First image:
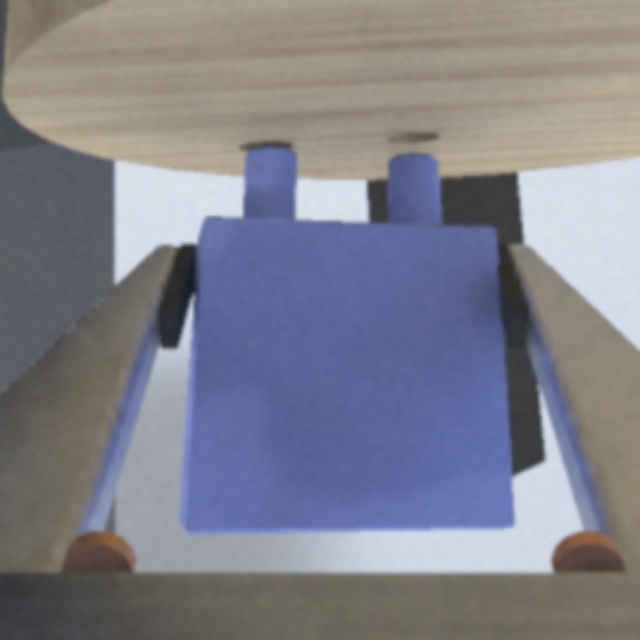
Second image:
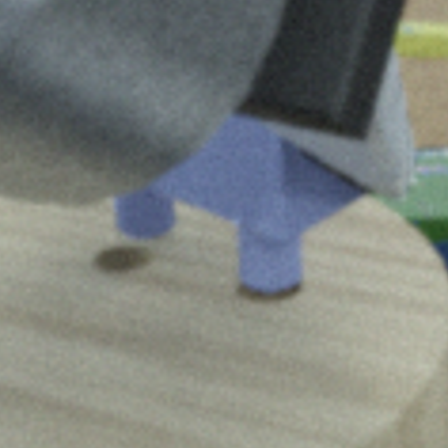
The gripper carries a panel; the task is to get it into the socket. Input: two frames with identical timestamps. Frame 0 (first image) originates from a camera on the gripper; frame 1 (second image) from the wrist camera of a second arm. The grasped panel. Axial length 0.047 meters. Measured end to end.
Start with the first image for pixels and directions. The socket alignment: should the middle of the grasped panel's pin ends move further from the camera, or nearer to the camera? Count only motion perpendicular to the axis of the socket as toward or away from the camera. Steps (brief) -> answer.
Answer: The first image: tip at [343, 155], socket at [339, 142]
The second image: tip at [207, 252], socket at [194, 273]
Let g be the gap along the axis, d the offset away from the first image's camera, and s the offset to the right in the first image
s ≈ 0.4 mm
In the first image it looks 1.8 mm out along the axis: 0.98 g + 0.19 d = 1.8
In the second image it looks 1.8 mm across the axis (right is positive): 0.56 d - 0.83 s = 1.8
Solving: g = 1.1 mm, d = 3.8 mm
Answer: Nearer
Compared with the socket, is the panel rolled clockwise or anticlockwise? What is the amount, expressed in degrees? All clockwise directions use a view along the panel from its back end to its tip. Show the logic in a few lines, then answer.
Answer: Across its tip, its midline runs from [246, 150] to [436, 159]
Matched to the socket, that would run from [246, 155] to [440, 155]
So it's rolled about 11° clockwise
Answer: Clockwise, 11 degrees
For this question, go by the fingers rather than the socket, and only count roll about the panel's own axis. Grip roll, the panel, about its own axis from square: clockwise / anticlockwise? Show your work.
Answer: Across its tip, its midline runs from [246, 150] to [436, 159]
Square in the fingers, that would run from [246, 155] to [440, 155]
So it's rolled about 11° clockwise
Answer: Clockwise
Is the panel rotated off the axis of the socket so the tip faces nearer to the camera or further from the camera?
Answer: Further
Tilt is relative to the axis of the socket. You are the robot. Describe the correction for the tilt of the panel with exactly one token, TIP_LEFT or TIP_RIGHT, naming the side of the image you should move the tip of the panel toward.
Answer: TIP_LEFT
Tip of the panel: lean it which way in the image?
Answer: Left
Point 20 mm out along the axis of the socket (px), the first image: [348, 291]
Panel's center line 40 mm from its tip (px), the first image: [343, 467]
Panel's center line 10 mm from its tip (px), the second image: [201, 177]
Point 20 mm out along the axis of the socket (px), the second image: [181, 111]
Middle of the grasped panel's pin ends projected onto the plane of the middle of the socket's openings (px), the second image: [208, 260]
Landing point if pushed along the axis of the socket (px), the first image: [342, 147]
